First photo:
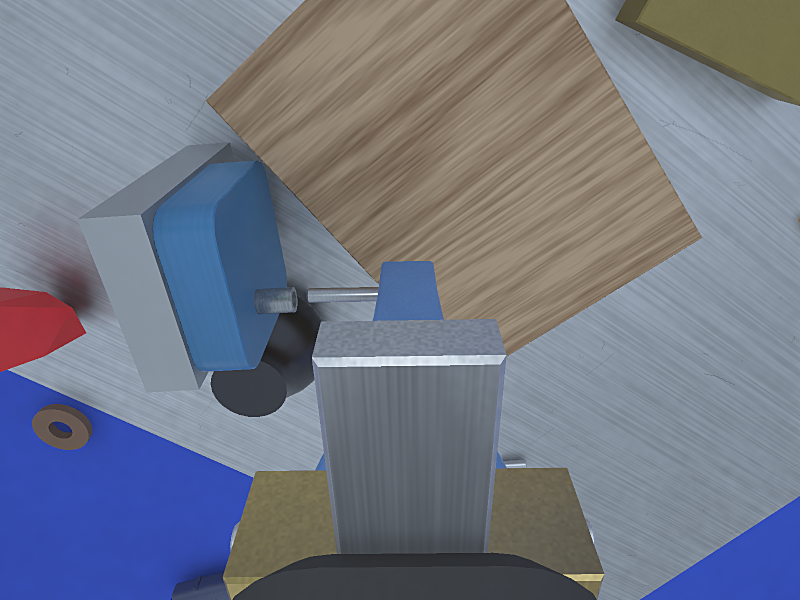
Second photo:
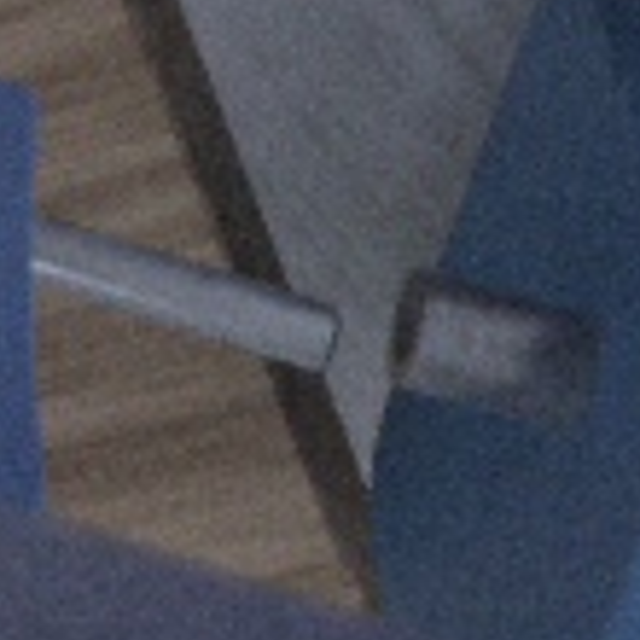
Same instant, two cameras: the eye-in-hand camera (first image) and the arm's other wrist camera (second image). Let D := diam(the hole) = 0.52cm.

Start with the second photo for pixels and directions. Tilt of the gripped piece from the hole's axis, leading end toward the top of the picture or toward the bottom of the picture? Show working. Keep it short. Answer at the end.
Leading end at (331, 339)
10 mm back along its center line: (185, 293)
If it were straight, that would be at (183, 300)
The difference has a component of 7.4 px toward the top of the picture
At about 15.45 px/mm, that's 7.4 / 15.45 = 0.5 mm
Its back end leans asin(0.5 / 10) = 3° that way, so its leading end points toward the bottom of the picture
=> Down
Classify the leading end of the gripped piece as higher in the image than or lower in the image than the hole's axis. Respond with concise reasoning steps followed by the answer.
Leading end at (331, 339), hole at (406, 325)
Gap along the axis ≈ 4.6 mm
Pushed straight in, it lands at (400, 357)
Its miss has a component of 32.8 px toward the bottom of the picture
Scale that way ≈ 15.46 px/mm
Offset = 32.8 / 15.46 = 2.1 mm
=> Lower
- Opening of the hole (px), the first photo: (294, 299)
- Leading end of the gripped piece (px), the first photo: (307, 295)
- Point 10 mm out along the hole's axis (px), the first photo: (326, 297)
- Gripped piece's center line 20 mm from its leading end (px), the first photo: (372, 294)
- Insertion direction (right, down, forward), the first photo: [-1.00, 0.06, 0.05]
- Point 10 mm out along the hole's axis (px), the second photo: (258, 286)
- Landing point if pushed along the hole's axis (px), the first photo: (292, 296)
